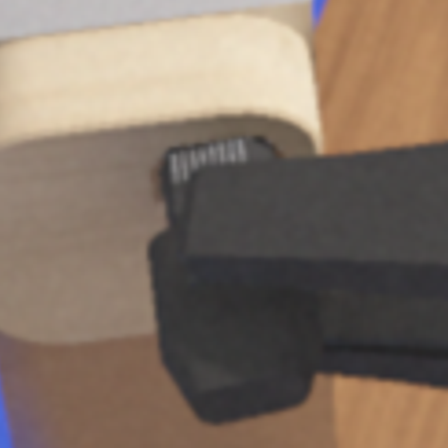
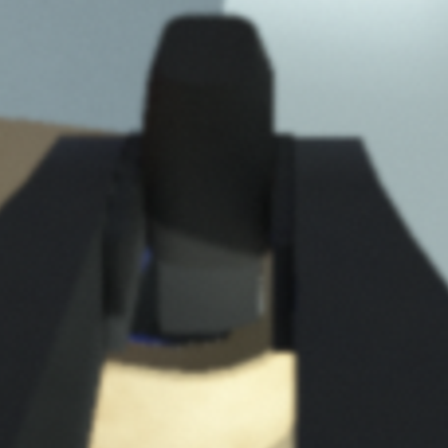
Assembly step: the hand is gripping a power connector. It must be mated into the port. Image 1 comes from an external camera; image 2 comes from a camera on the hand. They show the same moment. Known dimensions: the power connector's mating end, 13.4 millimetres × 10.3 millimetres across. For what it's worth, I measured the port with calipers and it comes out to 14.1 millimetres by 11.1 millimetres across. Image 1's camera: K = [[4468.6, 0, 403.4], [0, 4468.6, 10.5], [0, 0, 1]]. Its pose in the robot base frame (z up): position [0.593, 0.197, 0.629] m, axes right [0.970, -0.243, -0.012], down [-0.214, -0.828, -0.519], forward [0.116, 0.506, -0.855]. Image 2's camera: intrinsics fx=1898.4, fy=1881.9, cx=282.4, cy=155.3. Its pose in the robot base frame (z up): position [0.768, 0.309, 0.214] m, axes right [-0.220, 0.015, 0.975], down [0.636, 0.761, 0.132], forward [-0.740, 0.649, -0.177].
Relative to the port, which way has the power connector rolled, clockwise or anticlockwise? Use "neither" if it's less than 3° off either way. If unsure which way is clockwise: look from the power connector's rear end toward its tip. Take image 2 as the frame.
Anticlockwise
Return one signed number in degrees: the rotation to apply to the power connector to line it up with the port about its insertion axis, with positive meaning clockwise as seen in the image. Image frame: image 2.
12
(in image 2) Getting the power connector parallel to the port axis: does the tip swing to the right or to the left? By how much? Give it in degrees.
0°
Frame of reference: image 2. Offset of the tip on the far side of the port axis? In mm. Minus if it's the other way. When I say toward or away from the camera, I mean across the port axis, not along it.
-0.8
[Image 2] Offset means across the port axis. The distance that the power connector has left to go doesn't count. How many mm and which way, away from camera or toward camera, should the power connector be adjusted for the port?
0.8 mm away from the camera.
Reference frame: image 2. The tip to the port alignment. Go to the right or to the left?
Left
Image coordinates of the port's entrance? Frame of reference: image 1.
(218,168)
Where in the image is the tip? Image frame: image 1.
(217,163)
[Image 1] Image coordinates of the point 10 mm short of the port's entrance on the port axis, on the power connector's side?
(228,242)
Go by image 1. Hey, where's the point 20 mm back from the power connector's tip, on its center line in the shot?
(237,314)
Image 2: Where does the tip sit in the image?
(212,294)
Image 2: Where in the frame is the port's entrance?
(181,299)
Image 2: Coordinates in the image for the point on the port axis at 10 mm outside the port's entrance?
(179,225)
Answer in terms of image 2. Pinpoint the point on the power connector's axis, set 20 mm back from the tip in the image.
(210,140)
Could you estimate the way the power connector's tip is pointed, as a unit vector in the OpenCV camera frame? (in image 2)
[-0.01, 0.83, 0.57]
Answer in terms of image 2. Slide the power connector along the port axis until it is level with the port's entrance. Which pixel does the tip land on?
(212,304)
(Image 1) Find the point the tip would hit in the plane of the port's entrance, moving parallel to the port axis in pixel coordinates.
(216,153)
